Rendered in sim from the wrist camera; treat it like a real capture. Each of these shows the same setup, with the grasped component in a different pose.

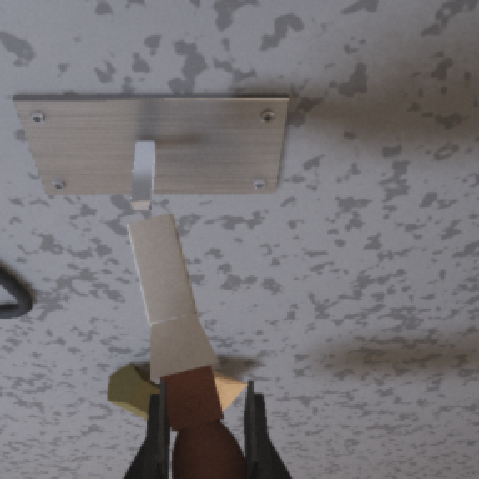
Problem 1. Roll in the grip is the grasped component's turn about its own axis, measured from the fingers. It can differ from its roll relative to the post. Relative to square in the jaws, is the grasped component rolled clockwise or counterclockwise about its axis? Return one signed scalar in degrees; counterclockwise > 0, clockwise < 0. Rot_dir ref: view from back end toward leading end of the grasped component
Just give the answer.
3

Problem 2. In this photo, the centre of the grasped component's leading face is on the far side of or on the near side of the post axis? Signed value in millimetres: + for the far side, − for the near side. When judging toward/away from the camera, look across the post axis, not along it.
-10.5

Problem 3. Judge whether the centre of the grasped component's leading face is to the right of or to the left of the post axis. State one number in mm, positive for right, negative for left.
3.1

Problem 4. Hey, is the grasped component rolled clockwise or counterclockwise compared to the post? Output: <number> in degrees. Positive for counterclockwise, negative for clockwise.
5

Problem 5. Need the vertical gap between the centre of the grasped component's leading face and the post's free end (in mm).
14.1

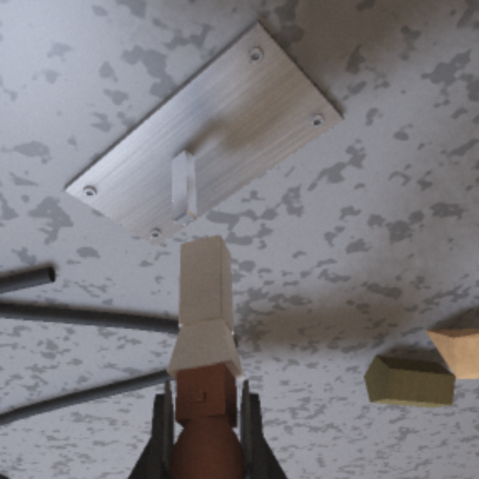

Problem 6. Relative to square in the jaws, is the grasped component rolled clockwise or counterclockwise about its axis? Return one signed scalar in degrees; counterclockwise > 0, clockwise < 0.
20

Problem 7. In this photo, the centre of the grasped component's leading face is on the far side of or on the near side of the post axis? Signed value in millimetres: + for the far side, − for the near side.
6.7

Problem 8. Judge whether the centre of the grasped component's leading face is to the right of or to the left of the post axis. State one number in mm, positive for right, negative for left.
5.2

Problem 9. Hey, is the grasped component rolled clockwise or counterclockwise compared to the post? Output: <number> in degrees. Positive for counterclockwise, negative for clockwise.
-22

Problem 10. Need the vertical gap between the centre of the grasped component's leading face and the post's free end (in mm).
4.5

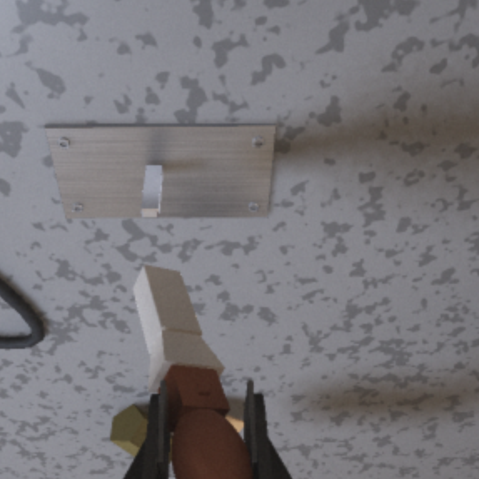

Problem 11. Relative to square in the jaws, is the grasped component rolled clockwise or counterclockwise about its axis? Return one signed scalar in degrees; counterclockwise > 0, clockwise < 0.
-25

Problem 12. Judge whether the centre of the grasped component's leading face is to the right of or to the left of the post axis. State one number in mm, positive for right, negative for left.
3.7

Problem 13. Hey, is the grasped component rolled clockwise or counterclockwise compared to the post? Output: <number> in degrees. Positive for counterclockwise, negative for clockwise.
-26

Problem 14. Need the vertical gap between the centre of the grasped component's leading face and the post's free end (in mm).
28.8

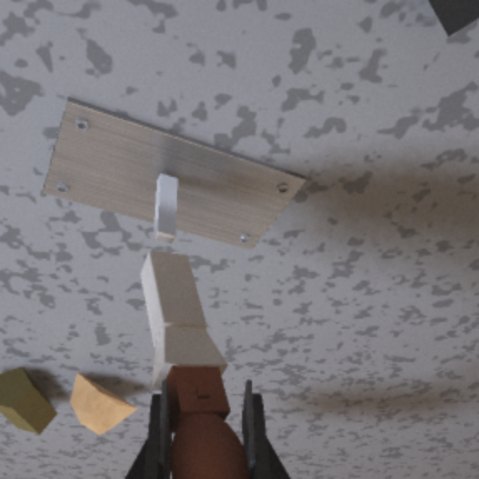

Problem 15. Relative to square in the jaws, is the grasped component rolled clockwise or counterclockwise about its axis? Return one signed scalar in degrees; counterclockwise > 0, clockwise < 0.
-20

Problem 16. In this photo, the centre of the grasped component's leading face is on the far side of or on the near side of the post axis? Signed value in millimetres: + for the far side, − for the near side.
-2.0

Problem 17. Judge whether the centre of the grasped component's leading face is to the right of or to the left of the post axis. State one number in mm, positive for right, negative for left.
0.3

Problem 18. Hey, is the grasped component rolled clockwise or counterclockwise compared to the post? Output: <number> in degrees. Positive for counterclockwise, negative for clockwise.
3

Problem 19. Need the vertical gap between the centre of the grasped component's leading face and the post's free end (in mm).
10.6

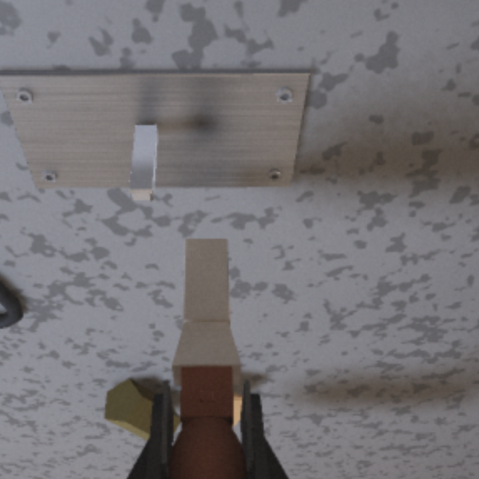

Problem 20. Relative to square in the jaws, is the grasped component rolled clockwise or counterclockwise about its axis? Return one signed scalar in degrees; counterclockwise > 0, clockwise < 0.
0

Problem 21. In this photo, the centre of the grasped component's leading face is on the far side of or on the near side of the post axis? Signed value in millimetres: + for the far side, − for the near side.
18.4

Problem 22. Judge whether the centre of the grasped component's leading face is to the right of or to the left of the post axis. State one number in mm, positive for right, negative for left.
16.6

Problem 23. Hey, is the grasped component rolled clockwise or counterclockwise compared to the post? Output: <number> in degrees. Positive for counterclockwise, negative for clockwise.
0

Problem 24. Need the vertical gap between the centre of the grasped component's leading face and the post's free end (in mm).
0.2

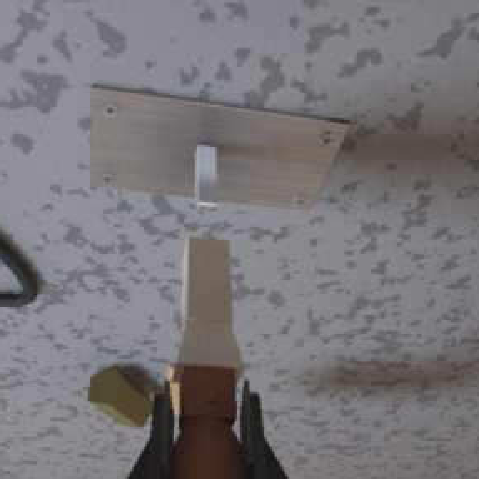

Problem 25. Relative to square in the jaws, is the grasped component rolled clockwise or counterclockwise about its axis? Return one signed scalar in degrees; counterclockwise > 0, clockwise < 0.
-10

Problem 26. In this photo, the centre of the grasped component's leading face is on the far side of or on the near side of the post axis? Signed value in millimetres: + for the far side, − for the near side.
0.0

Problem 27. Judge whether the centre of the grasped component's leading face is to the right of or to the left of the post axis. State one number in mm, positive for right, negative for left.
-0.2

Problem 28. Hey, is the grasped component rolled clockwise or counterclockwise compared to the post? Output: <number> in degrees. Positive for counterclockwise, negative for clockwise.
0

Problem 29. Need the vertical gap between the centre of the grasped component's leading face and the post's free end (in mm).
14.5

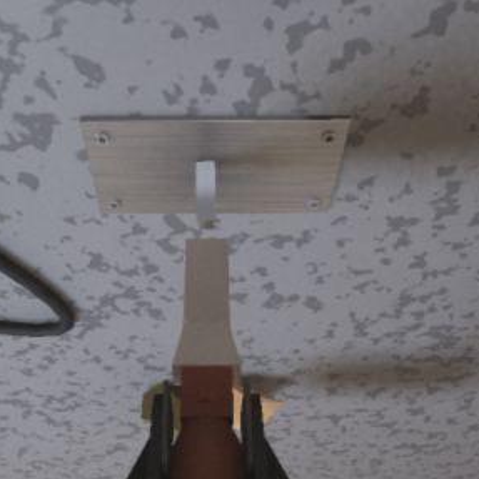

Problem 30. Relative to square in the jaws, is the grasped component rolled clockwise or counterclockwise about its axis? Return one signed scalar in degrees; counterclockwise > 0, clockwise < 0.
0

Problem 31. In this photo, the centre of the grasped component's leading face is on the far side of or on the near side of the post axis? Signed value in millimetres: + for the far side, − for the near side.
0.0

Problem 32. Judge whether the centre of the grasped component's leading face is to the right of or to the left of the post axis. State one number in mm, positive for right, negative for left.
0.0

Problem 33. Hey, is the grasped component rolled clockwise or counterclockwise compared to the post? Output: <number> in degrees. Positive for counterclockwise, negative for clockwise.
0

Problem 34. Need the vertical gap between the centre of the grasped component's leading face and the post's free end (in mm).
7.7
